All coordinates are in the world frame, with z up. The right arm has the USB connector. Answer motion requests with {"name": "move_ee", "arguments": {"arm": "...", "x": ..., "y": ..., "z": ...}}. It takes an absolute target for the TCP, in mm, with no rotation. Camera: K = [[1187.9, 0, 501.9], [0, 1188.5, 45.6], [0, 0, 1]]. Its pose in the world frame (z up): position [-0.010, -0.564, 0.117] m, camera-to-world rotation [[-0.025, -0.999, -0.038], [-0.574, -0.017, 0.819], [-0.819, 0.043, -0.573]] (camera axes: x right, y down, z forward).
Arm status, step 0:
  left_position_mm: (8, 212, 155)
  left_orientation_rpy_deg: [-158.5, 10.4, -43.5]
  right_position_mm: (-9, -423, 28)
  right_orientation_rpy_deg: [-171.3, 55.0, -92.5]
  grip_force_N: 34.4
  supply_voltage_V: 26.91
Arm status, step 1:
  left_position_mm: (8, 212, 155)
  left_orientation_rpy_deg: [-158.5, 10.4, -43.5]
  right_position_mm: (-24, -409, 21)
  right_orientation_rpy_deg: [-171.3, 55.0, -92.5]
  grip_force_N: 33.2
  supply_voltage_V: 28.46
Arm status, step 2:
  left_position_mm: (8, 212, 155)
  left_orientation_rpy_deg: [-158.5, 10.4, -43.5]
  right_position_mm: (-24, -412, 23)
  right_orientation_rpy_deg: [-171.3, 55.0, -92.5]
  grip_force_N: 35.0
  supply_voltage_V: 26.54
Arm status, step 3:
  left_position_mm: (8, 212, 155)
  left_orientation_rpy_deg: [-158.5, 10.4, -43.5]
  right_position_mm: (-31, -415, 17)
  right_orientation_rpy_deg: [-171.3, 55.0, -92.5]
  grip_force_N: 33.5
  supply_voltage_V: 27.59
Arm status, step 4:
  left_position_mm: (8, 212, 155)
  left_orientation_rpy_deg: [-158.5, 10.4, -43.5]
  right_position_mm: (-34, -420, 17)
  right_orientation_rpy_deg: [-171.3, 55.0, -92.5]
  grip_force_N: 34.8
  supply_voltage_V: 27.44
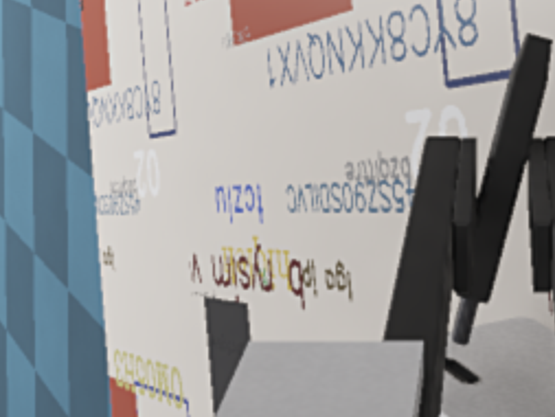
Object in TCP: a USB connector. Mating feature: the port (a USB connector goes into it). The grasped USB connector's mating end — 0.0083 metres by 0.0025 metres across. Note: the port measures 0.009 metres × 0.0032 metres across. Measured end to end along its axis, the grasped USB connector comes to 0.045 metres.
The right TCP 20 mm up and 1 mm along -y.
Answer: {"name": "move_ee", "arguments": {"arm": "right", "x": -34, "y": -421, "z": 37}}

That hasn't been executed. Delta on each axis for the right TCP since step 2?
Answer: (-10, -8, -6)

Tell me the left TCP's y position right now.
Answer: 212 mm
